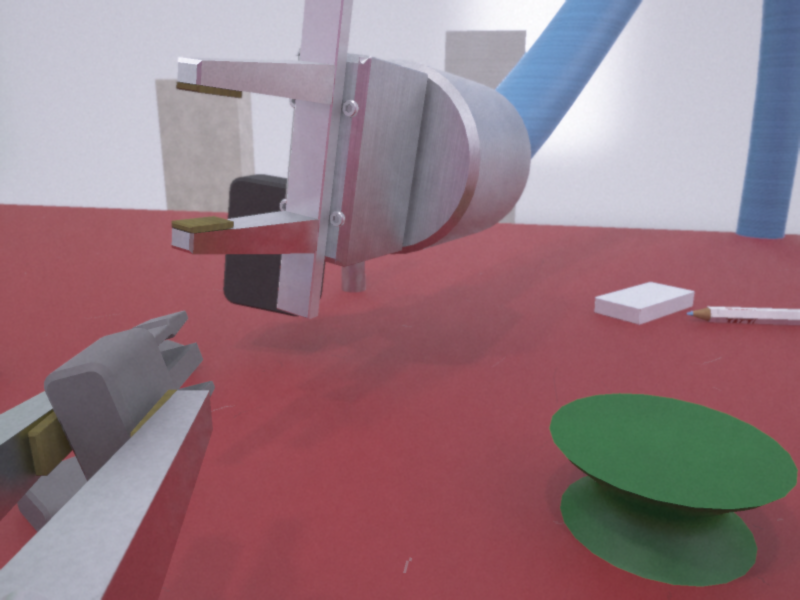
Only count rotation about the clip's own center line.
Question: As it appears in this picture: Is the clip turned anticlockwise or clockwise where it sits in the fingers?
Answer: Anticlockwise
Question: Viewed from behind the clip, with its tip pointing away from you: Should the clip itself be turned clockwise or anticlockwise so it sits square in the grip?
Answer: Clockwise
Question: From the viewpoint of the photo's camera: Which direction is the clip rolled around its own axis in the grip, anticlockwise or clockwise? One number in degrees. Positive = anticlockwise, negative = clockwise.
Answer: 15
